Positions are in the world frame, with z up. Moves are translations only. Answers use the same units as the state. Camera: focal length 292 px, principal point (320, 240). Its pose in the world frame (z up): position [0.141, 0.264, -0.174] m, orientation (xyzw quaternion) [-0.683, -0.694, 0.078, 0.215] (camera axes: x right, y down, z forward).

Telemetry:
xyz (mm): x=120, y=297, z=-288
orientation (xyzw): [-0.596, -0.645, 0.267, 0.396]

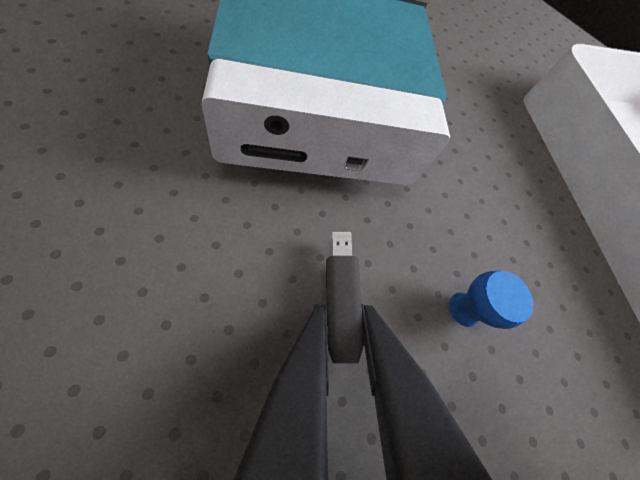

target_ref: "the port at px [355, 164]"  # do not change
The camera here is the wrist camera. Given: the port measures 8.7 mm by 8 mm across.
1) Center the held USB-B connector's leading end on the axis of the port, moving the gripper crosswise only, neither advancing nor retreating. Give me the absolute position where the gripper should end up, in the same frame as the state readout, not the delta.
x=120, y=300, z=-273
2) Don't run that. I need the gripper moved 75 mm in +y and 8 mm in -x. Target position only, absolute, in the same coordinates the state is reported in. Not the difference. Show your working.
Now at x=120, y=297, z=-288
Move by x=-8, y=75, z=0
x: 120 - 8 = 112
y: 297 + 75 = 372
z: -288 + 0 = -288
So: x=112, y=372, z=-288
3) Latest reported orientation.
[-0.596, -0.645, 0.267, 0.396]
